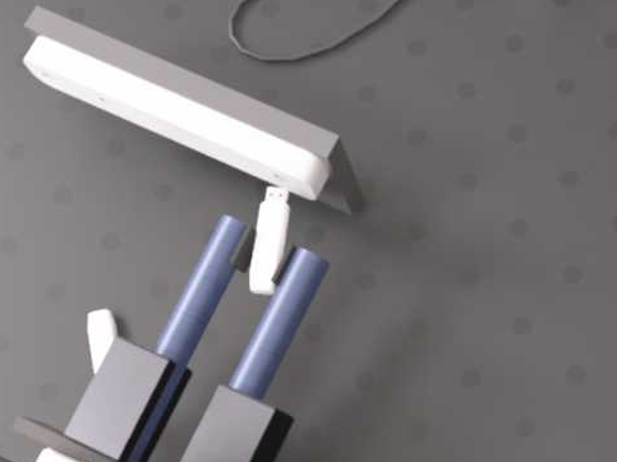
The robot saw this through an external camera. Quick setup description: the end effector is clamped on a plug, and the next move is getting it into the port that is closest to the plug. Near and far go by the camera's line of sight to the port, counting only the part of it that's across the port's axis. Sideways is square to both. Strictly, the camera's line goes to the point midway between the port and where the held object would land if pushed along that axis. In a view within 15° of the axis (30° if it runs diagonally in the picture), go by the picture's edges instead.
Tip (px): (278, 188)
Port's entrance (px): (283, 179)
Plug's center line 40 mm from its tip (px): (263, 286)
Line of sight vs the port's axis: 75°
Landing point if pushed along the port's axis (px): (283, 178)

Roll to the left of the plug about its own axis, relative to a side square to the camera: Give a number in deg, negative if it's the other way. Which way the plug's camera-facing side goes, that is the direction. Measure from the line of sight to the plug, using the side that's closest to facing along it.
18

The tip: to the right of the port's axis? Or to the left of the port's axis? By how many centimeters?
Right, 0.01 cm

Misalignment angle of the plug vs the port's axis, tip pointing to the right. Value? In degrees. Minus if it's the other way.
-18

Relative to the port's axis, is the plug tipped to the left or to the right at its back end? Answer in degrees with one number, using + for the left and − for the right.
-18

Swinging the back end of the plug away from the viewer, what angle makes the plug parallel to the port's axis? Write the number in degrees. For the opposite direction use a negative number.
10

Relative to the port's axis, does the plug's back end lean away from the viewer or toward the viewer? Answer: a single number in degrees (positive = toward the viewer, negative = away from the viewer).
10
